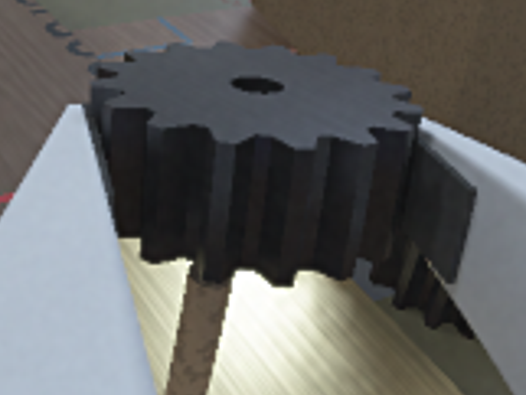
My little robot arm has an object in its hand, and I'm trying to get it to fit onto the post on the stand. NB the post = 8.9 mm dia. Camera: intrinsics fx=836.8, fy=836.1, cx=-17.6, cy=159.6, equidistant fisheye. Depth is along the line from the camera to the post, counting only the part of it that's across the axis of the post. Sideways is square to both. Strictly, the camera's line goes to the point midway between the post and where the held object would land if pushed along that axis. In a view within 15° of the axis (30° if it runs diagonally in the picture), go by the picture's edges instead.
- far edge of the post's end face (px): (214, 258)
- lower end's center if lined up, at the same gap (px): (225, 199)
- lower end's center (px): (244, 205)
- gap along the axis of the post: 17 mm
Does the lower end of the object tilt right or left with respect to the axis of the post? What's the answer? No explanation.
right
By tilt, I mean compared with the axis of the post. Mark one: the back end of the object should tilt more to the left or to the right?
right
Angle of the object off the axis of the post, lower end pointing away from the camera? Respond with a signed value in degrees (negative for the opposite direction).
-9
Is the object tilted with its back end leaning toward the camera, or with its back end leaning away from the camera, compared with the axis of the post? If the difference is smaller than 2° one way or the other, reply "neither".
away
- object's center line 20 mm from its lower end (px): (256, 94)
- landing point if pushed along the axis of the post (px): (229, 278)
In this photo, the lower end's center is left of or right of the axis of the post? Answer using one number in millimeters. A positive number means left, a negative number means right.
-4
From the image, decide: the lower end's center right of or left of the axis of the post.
right
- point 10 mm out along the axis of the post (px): (219, 229)
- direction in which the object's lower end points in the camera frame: [0.02, 0.92, 0.39]
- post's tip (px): (211, 272)
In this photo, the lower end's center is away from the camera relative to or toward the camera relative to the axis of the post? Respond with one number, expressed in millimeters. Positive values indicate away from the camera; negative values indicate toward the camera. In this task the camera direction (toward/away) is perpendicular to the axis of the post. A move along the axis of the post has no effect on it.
-1
